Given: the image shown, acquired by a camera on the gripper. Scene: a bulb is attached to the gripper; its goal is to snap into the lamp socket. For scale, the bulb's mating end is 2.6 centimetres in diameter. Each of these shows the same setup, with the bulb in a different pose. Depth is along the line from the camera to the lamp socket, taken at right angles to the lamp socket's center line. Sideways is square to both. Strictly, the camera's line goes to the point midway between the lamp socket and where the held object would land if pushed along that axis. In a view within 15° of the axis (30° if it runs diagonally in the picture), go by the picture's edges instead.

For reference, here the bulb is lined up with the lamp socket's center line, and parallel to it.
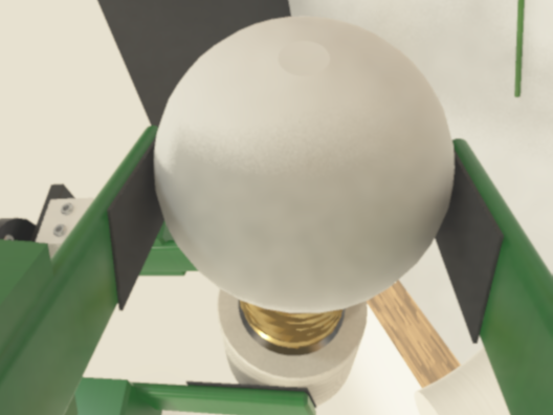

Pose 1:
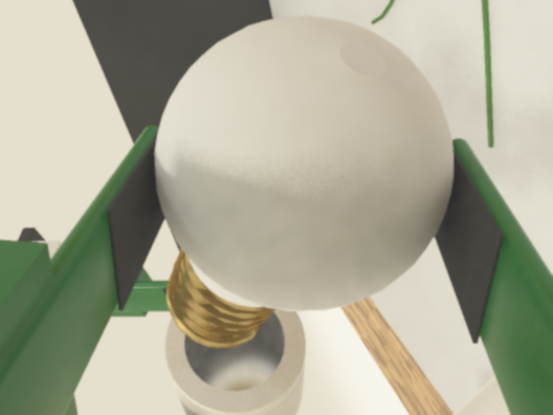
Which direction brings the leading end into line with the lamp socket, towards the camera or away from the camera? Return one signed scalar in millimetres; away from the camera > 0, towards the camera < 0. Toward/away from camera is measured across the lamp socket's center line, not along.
-3.3

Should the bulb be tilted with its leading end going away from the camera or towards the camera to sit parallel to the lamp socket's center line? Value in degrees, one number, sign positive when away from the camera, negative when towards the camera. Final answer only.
-7
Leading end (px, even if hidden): (215, 298)
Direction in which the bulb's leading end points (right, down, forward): [-0.25, 0.59, 0.76]
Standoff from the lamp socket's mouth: 17.6 mm

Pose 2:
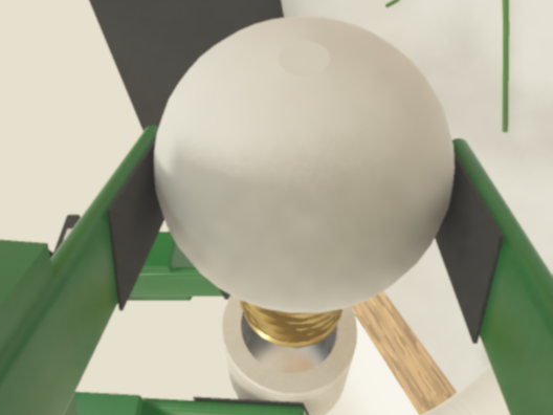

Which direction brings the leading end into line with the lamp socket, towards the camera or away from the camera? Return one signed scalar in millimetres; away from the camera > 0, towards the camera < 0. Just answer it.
1.9

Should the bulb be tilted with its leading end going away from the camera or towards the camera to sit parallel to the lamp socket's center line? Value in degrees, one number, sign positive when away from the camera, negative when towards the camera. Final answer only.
-3
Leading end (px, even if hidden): (291, 298)
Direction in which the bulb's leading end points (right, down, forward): [0.09, 0.59, 0.80]
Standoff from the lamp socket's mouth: 20.3 mm

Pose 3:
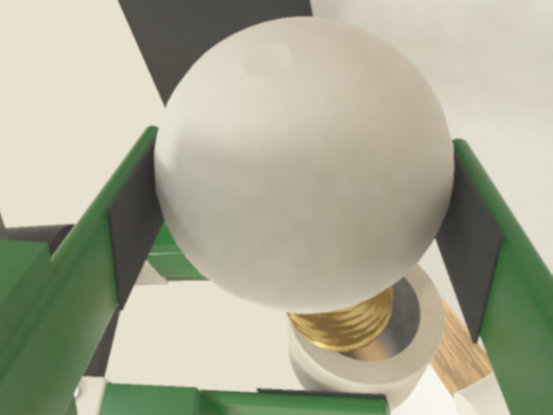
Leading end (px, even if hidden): (339, 301)
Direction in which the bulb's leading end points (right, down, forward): [0.29, 0.60, 0.75]
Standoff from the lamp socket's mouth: 2.2 mm

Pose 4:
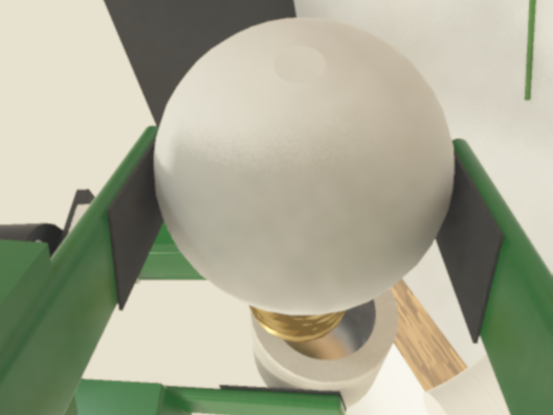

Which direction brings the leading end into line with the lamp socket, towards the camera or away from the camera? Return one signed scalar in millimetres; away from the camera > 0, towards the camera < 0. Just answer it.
-0.1

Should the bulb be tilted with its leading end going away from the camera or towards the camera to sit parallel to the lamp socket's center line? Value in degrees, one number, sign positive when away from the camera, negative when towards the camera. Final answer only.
-2
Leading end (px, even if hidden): (296, 292)
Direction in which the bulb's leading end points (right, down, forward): [0.11, 0.57, 0.82]
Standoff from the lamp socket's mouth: 6.4 mm

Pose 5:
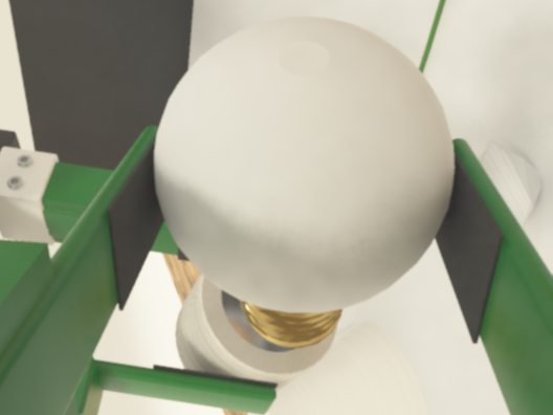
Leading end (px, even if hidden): (291, 298)
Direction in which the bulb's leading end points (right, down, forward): [0.09, 0.59, 0.80]
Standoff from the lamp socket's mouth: 5.9 mm

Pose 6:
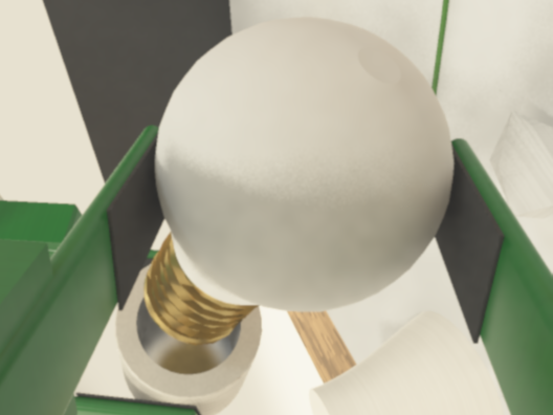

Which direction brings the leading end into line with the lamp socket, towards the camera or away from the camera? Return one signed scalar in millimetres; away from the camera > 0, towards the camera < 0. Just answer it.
-3.1

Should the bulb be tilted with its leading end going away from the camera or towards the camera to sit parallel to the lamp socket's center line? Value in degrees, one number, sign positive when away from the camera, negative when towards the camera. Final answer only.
3
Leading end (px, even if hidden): (192, 294)
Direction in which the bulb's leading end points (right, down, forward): [-0.36, 0.57, 0.74]
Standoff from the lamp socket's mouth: 9.8 mm

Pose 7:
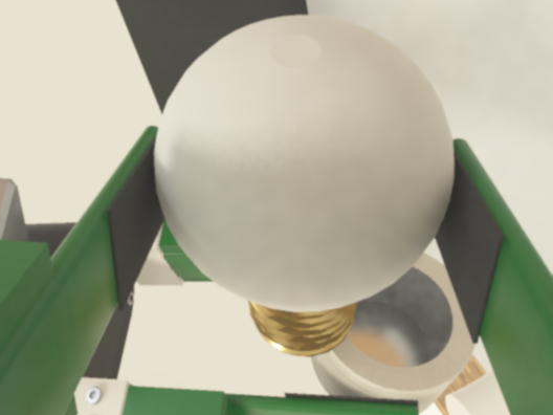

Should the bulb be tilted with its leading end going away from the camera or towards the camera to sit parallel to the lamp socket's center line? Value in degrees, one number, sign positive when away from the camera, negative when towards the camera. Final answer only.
2
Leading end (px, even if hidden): (301, 307)
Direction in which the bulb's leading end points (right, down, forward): [0.13, 0.63, 0.77]
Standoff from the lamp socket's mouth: 0.9 mm
